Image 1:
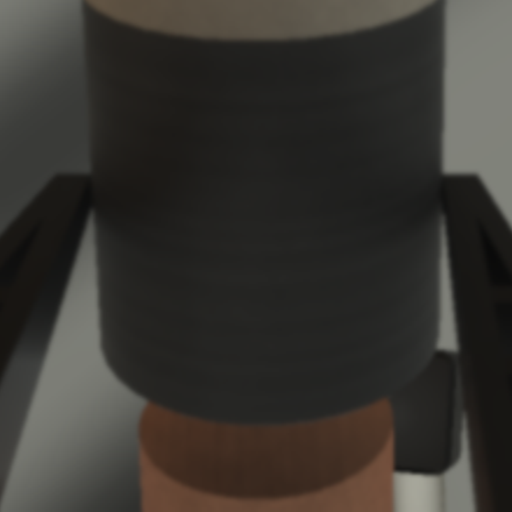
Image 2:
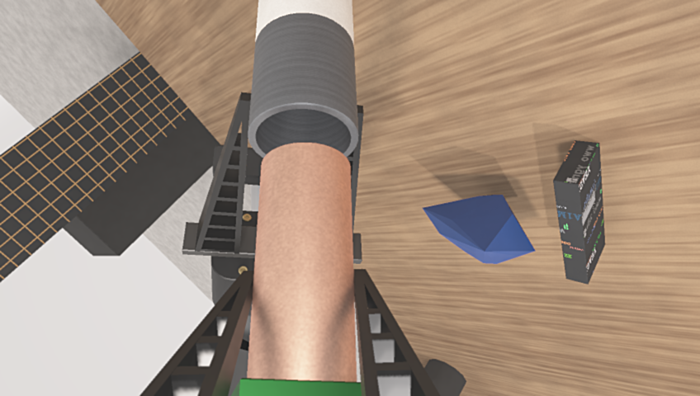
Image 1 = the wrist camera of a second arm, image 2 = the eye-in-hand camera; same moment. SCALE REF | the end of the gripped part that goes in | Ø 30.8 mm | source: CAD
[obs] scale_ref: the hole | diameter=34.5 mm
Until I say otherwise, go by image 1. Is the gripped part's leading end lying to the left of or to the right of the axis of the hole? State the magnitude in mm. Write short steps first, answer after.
Tip at (266, 419), hole at (270, 328)
Gap along the axis ≈ 13.3 mm
Pushed straight in, it lands at (264, 322)
Its miss has a component of 6.5 px left
Scale that way ≈ 8.46 px/mm
Offset = 6.5 / 8.46 = 0.8 mm
Answer: left, 0.8 mm
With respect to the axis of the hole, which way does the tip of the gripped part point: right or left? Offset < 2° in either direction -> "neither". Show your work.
Tip at (266, 419)
10 mm back along its center line: (267, 490)
If it were straight, that would be at (267, 489)
The difference has a component of 0.3 px right
At about 8.13 px/mm, that's 0.3 / 8.13 = 0.0 mm
Its rear end leans asin(0.0 / 10) = 0° that way
Answer: neither
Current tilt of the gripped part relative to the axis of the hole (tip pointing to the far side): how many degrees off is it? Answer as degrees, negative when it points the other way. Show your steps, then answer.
Tip at (266, 419)
10 mm back along its center line: (267, 490)
If it were straight, that would be at (267, 489)
The difference has a component of 0.3 px to the near side
At about 5.12 px/mm, that's 0.3 / 5.12 = 0.1 mm
Its rear end leans asin(0.1 / 10) = 1° that way, so its tip points to the far side
Answer: +1
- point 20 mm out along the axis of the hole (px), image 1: (273, 473)
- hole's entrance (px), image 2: (303, 139)
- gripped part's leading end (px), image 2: (306, 168)
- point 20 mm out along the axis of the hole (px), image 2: (302, 186)
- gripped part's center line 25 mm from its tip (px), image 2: (304, 233)
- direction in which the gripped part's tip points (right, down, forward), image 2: [-0.02, -0.87, 0.50]
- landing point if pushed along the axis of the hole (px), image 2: (306, 137)
